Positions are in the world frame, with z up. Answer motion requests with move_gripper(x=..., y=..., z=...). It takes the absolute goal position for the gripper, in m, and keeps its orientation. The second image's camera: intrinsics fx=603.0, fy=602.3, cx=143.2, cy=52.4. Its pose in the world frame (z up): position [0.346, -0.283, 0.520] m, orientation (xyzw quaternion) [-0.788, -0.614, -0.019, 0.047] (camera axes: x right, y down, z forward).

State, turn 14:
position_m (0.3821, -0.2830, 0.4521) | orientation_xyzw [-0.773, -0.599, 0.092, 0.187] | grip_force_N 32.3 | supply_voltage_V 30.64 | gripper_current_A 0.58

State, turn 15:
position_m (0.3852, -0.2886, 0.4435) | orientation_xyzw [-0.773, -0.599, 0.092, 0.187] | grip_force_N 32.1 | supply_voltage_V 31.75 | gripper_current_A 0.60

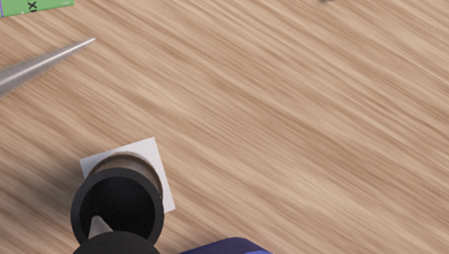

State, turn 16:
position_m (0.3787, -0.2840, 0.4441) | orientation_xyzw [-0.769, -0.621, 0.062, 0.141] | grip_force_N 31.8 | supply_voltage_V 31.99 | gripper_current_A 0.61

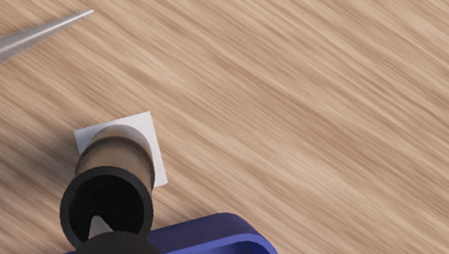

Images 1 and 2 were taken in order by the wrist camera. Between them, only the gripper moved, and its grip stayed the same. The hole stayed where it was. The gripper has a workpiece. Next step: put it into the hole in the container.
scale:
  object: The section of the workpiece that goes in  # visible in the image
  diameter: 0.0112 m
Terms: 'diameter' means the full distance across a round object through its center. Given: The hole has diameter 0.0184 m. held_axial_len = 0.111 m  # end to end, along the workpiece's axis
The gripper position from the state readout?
(0.3787, -0.2840, 0.4441)

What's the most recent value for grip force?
31.8 N

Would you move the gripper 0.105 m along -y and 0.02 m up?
move_gripper(x=0.3787, y=-0.3890, z=0.4641)

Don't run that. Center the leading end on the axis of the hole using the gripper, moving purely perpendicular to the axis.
move_gripper(x=0.3781, y=-0.2816, z=0.4443)

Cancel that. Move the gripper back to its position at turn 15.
move_gripper(x=0.3852, y=-0.2886, z=0.4435)
